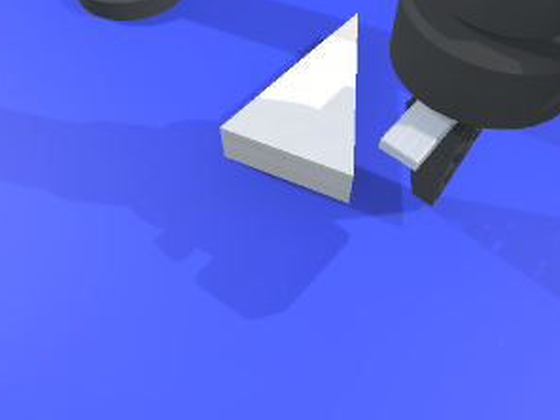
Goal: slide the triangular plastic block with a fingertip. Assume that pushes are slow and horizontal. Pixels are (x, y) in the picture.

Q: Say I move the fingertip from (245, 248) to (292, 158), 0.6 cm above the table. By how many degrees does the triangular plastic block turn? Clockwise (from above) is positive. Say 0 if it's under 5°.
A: 0
